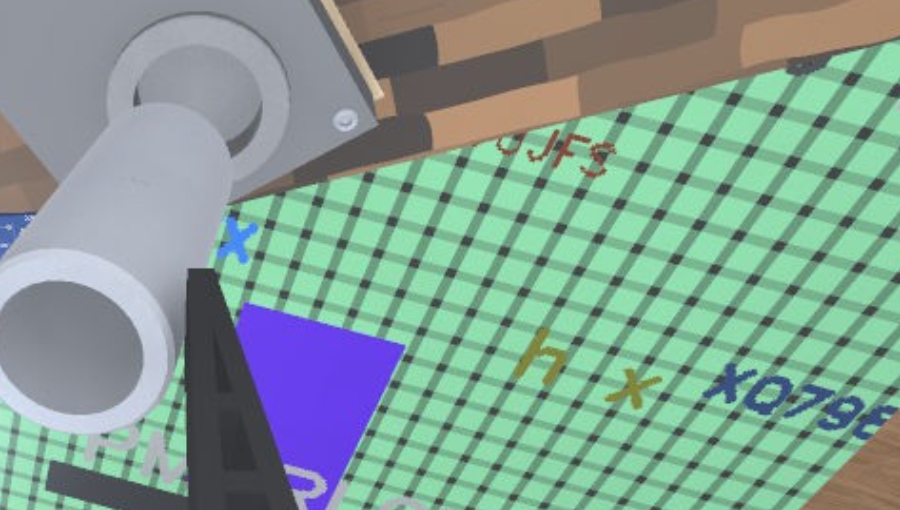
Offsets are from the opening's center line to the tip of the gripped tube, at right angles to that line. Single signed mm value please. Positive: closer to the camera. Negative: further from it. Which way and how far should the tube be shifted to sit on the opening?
0.7

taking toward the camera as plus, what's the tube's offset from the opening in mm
-0.7 mm

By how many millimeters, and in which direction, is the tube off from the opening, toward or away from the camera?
0.7 mm away from the camera

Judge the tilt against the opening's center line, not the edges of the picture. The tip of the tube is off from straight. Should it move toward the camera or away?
toward

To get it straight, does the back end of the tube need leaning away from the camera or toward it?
Away from the camera

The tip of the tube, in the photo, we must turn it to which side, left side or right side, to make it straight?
left

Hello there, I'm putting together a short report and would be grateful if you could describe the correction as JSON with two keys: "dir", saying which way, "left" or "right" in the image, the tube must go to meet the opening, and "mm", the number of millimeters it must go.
{"dir": "right", "mm": 4.9}

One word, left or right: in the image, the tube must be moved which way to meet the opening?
right
